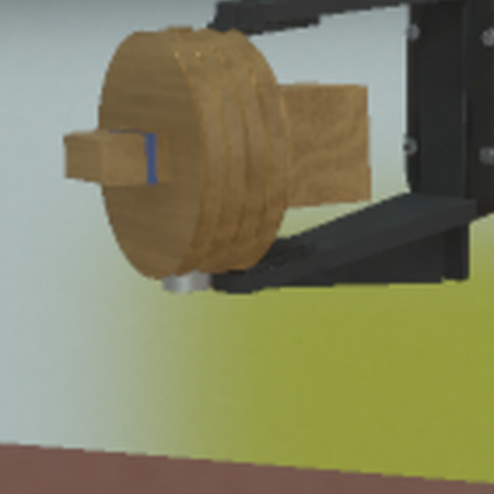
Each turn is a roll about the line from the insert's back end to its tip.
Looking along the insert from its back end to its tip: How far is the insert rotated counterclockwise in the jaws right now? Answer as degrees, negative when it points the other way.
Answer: -6
